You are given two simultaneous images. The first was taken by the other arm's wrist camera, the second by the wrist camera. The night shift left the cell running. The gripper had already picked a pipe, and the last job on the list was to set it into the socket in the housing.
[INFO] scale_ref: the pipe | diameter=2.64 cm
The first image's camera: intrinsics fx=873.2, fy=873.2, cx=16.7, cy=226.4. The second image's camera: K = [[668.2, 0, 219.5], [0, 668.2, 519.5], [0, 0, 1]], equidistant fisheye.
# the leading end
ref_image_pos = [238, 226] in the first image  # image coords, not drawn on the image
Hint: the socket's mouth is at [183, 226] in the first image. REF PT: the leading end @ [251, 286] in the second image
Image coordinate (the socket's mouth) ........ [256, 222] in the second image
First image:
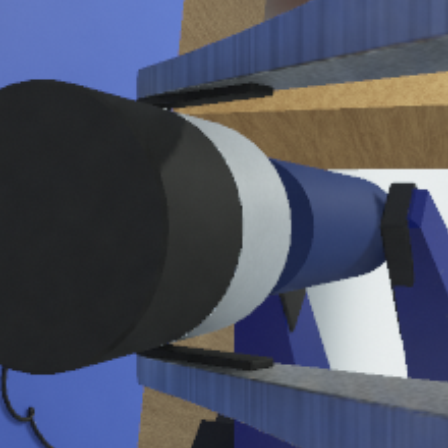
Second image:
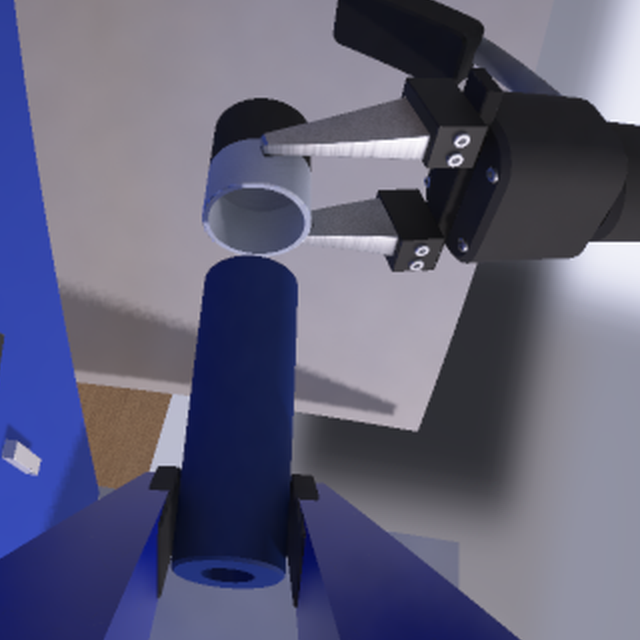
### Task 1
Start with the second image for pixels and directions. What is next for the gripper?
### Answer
It's lined up and straight, so push it straight in.
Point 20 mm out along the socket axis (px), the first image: [228, 226]
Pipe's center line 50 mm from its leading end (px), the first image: [312, 226]
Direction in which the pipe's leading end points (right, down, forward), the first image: [-0.55, 0.00, -0.84]
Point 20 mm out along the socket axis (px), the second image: [252, 270]
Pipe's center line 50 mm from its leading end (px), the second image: [238, 444]
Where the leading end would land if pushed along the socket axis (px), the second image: [255, 222]
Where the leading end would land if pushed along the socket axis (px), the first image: [183, 226]
